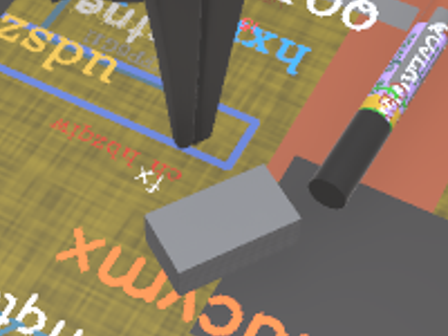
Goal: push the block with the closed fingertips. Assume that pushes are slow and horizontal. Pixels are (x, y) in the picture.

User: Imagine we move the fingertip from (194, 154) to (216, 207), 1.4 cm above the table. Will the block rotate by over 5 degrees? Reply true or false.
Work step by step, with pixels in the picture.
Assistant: In the picture, it goes mostly down.
The center of mass is at (222, 229). Projected to the push's height, it's at (222, 222).
The push's line passes through the center of mass.
Pushing down, through the center of mass, slides it with almost no turn.
Answer: false
